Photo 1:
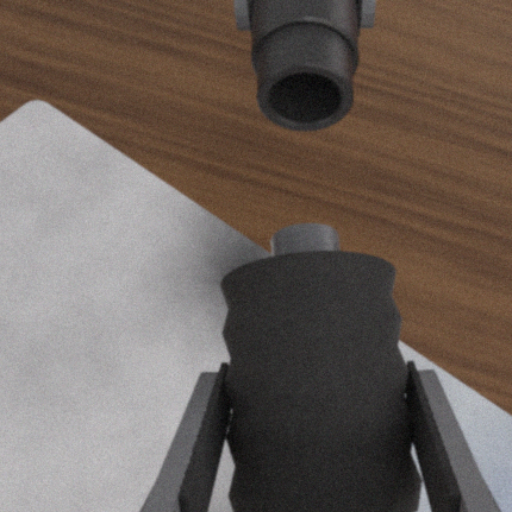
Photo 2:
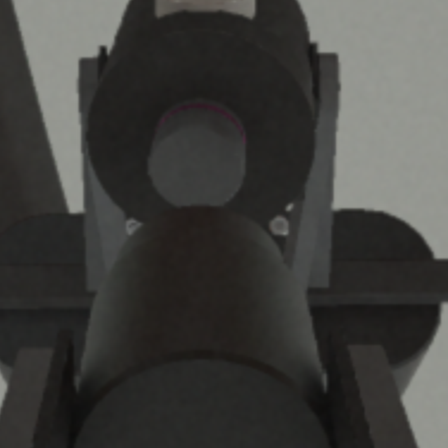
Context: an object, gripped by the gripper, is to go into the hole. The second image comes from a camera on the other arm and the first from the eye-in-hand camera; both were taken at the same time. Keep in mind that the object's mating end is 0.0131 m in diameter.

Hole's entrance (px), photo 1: (305, 101)
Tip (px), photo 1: (304, 236)
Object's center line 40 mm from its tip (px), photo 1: (322, 449)
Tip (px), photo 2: (196, 170)
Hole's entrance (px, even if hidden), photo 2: (199, 286)
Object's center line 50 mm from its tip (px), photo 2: (214, 41)
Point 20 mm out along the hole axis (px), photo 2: (198, 220)
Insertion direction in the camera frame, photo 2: [-0.01, 0.38, -0.93]
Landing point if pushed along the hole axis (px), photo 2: (196, 260)
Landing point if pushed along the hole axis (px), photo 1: (304, 112)
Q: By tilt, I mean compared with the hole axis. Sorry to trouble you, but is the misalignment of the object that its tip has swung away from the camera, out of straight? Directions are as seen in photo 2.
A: Yes
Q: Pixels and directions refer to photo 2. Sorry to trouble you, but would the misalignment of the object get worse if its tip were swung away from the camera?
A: Yes
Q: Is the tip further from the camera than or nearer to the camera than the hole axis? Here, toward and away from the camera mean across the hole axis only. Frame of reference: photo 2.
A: Nearer
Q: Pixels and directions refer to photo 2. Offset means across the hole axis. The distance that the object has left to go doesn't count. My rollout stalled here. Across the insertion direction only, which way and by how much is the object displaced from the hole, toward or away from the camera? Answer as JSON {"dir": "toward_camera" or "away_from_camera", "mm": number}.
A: {"dir": "toward_camera", "mm": 3.3}
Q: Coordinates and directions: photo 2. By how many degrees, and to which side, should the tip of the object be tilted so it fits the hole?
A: 4° to the right
